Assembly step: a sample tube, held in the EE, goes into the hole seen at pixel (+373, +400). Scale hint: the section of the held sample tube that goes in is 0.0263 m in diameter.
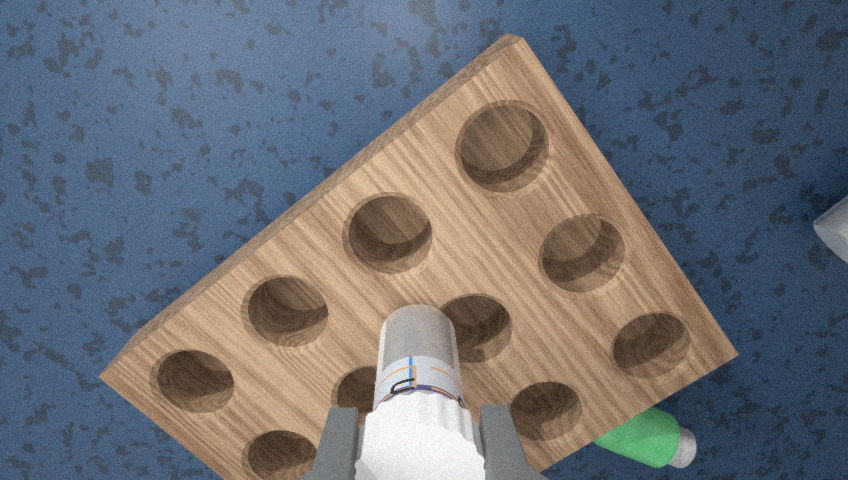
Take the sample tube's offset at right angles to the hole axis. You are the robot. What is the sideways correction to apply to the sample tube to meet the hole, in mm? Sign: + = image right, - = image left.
-14.8 mm
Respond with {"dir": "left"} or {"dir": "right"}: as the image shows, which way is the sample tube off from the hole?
{"dir": "right"}
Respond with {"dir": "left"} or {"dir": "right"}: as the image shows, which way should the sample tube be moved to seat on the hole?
{"dir": "left"}
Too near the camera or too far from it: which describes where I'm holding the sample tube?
Too near the camera.
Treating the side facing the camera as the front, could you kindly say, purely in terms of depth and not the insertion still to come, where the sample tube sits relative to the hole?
In front of it
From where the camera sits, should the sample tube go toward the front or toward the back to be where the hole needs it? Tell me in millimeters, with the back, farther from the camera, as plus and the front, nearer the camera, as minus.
+30.0 mm
